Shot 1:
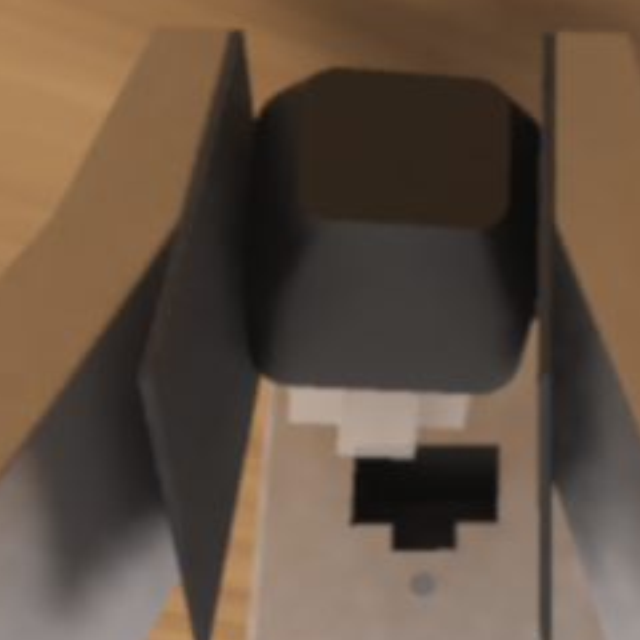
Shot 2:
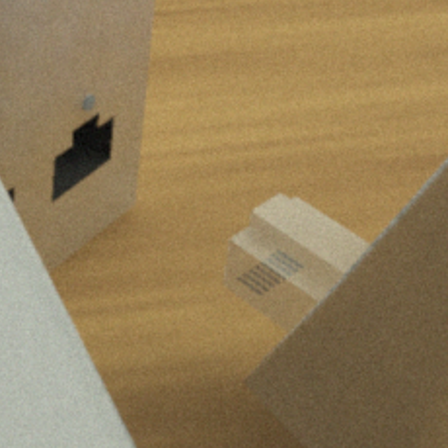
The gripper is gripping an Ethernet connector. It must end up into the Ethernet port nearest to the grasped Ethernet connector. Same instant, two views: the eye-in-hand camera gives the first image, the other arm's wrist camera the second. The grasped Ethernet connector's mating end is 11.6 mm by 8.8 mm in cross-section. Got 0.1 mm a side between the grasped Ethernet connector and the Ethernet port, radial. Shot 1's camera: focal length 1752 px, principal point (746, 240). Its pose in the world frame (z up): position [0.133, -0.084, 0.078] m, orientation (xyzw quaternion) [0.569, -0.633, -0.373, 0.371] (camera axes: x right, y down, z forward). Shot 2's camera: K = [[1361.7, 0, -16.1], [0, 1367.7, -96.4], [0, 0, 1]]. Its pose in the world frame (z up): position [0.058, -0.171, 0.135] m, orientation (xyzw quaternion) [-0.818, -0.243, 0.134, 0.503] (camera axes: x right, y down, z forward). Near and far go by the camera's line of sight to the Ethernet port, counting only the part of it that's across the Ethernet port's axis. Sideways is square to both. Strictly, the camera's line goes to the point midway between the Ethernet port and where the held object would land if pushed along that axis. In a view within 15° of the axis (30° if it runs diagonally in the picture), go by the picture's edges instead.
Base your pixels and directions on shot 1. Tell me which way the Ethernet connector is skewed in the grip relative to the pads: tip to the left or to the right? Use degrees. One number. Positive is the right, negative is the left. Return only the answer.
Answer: -8
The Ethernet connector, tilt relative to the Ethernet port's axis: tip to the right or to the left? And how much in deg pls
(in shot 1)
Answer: 7 degrees left
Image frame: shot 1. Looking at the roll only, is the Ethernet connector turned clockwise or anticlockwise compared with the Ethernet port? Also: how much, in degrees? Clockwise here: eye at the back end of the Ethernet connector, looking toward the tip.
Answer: 0 degrees
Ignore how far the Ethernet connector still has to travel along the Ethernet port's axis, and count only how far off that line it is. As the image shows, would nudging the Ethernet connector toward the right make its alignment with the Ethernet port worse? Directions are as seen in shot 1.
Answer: No
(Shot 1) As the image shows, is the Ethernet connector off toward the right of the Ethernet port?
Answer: No
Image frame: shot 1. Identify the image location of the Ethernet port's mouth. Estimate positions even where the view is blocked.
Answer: (426, 484)
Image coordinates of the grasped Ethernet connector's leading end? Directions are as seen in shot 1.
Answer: (378, 381)
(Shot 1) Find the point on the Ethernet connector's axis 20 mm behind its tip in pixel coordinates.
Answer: (393, 253)
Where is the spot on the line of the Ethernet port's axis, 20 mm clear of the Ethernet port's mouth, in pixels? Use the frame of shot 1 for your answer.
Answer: (406, 393)
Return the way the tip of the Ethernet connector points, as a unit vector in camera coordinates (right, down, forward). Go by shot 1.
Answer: [-0.23, 0.45, 0.86]
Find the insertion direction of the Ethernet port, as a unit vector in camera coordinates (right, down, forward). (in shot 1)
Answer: [-0.09, 0.45, 0.89]
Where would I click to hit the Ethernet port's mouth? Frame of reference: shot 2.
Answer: (83, 158)
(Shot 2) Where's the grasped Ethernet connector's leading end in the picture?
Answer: (258, 239)
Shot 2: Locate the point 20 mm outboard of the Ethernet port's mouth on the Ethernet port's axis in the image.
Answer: (220, 234)
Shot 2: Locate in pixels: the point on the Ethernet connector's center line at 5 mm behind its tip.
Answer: (293, 263)
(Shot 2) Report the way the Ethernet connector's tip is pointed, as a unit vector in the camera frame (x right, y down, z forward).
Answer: [-0.65, -0.37, 0.67]
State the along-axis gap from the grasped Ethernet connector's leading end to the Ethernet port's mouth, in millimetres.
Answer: 24
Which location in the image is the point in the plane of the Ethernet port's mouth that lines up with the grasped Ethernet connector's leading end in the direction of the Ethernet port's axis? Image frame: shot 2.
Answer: (91, 148)
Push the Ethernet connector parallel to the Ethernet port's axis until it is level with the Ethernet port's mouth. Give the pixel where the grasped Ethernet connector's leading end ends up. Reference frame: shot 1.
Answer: (406, 493)
